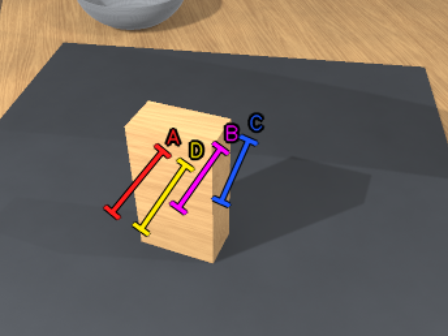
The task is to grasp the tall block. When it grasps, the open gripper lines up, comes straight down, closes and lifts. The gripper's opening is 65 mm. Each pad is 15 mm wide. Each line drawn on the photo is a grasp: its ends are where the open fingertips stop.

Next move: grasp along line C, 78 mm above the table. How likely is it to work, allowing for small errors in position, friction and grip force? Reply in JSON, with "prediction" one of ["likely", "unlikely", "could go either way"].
{"prediction": "likely"}
